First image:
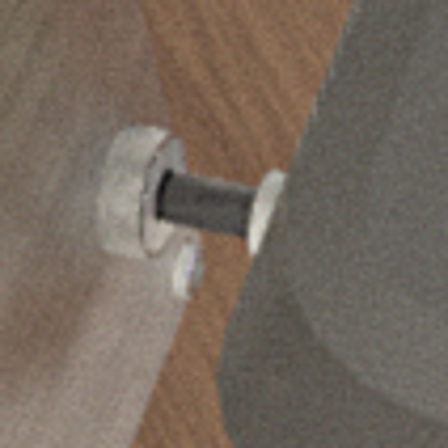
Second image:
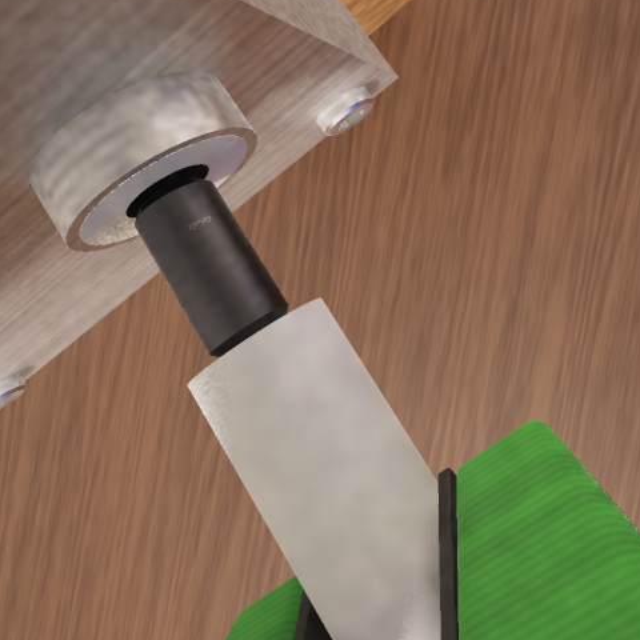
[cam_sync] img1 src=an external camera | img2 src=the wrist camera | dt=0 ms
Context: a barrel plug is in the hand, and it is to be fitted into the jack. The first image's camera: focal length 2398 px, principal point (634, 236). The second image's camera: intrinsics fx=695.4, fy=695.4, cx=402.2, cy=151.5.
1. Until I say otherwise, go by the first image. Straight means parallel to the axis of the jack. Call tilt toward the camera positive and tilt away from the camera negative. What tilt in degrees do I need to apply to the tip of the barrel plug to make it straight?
+2°
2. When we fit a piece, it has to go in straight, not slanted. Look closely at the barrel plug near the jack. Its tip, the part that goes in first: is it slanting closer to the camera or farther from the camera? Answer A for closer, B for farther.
B
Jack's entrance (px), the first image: (163, 195)
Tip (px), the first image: (165, 196)
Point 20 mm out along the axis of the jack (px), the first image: (350, 230)
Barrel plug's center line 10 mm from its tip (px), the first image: (257, 214)
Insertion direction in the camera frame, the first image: [-0.97, -0.18, 0.13]
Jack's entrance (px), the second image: (168, 190)
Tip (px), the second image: (168, 194)
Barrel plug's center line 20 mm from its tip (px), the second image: (336, 472)
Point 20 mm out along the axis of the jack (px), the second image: (344, 460)
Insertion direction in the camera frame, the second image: [-0.58, -0.79, 0.17]
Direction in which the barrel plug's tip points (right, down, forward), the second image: [-0.56, -0.81, 0.20]
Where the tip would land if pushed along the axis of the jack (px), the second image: (167, 191)
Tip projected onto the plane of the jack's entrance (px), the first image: (163, 196)
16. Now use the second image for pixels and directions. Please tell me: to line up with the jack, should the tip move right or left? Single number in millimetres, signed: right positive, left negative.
0
